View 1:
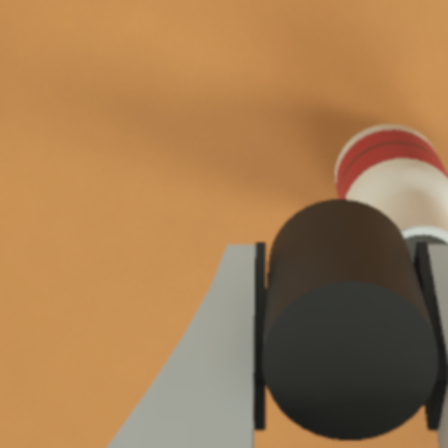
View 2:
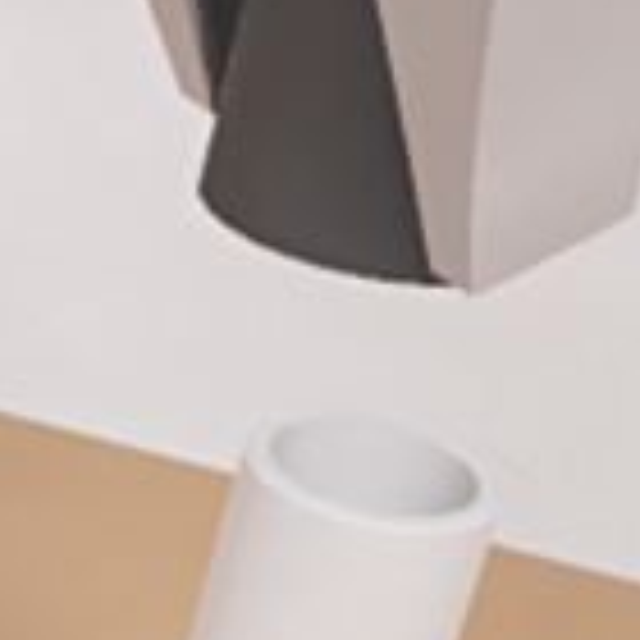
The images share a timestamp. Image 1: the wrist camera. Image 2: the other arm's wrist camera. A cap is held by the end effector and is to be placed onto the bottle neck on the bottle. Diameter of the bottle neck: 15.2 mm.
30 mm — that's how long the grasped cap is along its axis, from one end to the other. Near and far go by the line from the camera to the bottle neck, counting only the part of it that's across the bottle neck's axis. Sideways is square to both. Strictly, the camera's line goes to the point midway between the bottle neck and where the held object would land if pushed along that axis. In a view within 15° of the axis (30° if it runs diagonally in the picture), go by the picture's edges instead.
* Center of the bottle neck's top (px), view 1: (420,272)
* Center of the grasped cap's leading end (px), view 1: (339,265)
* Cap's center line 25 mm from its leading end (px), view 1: (348,344)
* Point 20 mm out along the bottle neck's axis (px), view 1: (441,332)
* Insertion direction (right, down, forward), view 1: [0.00, -0.29, 0.96]
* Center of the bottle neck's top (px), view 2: (373,466)
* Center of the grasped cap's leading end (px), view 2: (360,223)
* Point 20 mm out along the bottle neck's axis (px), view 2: (472,144)
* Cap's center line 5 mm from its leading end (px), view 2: (384,144)
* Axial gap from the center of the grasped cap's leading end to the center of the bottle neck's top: 9.4 mm
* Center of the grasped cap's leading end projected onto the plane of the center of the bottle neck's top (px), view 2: (320,363)
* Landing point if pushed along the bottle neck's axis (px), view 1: (335,240)
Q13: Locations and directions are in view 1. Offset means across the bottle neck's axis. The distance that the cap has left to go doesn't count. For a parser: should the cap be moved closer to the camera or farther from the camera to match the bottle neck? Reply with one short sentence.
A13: It should be moved farther from the camera.
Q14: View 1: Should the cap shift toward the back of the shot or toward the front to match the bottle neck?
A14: Toward the back
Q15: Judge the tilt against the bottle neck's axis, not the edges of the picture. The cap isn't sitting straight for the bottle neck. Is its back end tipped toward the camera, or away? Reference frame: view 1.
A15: Toward
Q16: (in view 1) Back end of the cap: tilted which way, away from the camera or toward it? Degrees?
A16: Toward the camera, 2°
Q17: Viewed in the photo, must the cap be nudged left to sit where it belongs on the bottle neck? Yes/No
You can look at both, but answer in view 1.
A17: No
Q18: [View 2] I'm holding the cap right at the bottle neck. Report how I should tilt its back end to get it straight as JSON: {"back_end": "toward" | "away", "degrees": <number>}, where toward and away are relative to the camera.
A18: {"back_end": "toward", "degrees": 2}
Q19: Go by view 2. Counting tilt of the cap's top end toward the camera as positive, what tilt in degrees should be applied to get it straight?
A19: 2°
